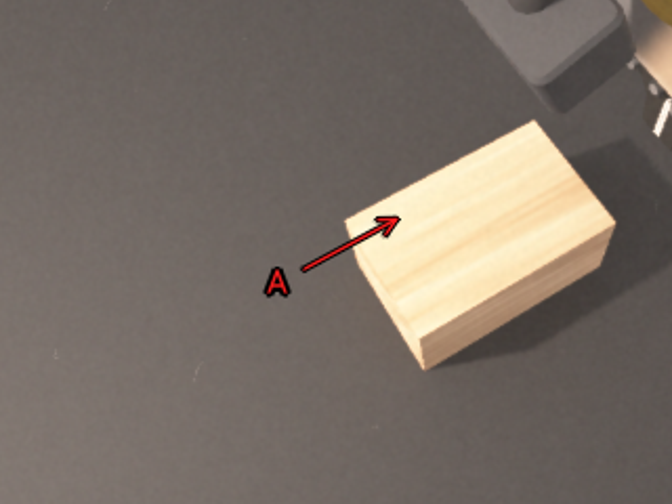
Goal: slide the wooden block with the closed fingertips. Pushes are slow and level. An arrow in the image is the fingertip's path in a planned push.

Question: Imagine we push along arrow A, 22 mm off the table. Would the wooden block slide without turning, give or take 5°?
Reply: No.
